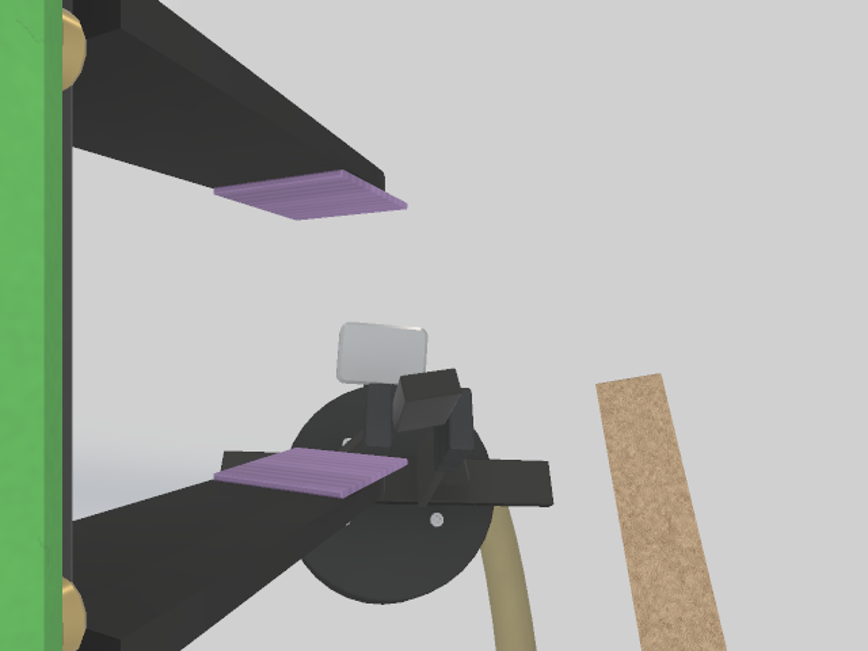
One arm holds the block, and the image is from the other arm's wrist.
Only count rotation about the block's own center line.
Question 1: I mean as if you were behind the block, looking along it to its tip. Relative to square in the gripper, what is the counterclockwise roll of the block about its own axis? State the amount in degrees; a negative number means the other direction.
-12.1
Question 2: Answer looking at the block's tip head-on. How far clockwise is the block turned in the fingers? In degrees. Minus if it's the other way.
-12.1
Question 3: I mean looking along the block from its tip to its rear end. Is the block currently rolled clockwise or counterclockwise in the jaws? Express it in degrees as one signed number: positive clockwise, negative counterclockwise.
-12.1
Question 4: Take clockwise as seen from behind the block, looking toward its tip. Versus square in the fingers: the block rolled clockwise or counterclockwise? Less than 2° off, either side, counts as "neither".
clockwise
